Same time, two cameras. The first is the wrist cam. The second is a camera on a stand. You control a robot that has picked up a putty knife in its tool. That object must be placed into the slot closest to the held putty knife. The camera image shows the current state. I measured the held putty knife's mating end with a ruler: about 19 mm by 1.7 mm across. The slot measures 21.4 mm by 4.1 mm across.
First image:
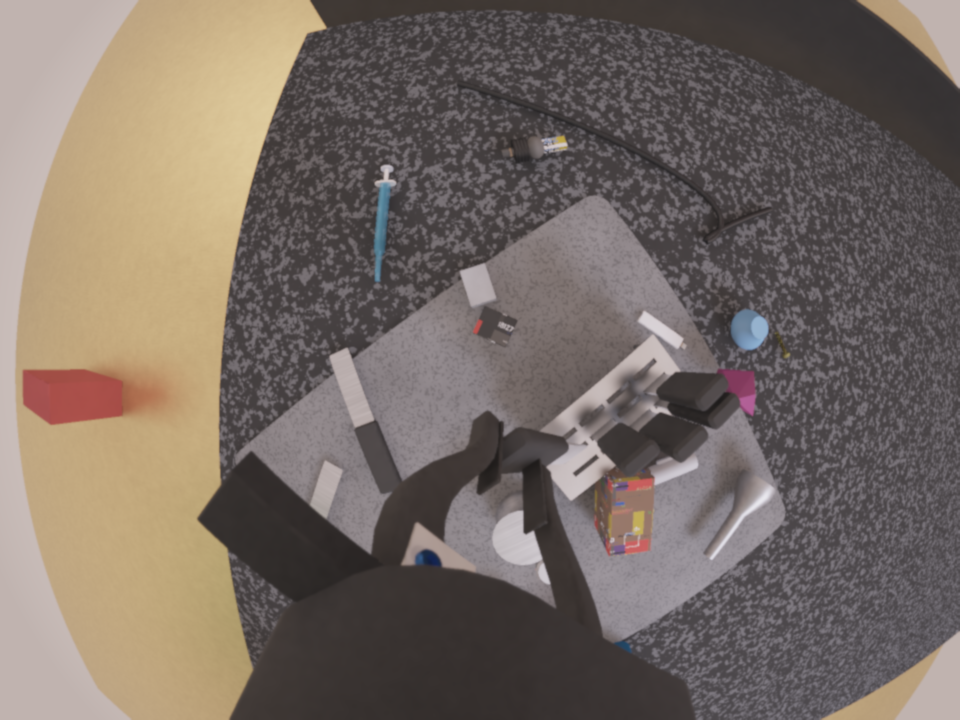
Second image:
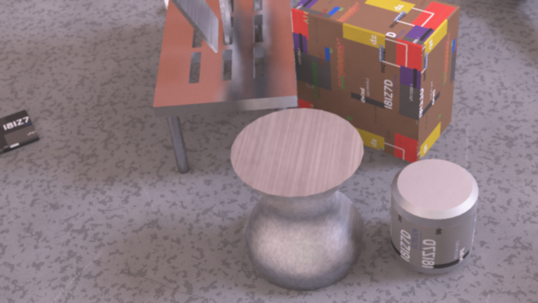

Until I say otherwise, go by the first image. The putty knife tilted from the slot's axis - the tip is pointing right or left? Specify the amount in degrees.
Right, 21 degrees

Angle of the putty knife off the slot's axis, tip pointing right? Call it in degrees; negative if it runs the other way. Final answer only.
21

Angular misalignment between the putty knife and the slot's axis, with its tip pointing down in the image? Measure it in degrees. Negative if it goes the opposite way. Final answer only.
13

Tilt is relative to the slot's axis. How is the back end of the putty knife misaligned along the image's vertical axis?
Tilted up

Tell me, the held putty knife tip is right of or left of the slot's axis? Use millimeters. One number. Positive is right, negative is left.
-1.4

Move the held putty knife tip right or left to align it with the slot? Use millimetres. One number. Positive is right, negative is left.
1.4

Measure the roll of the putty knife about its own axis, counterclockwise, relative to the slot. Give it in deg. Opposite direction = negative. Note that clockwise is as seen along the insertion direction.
-2
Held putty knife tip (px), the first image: (576, 454)
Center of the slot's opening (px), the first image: (575, 452)
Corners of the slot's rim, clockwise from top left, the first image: (561, 459), (585, 440), (588, 444), (564, 463)
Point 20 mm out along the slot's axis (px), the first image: (579, 459)
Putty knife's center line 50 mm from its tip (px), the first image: (556, 454)
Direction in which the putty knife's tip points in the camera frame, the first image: [0.44, 0.24, 0.87]
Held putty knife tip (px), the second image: (217, 36)
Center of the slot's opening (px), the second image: (226, 64)
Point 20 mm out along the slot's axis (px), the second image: (220, 22)
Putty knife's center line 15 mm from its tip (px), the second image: (196, 10)
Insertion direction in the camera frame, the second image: [0.09, 0.75, 0.66]
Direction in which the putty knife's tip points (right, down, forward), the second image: [0.48, 0.56, 0.67]
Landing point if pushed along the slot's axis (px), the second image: (221, 65)
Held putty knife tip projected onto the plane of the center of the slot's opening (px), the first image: (573, 450)

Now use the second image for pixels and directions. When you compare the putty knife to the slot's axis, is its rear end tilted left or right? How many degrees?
Left, 25 degrees

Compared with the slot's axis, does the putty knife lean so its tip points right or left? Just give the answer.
Right
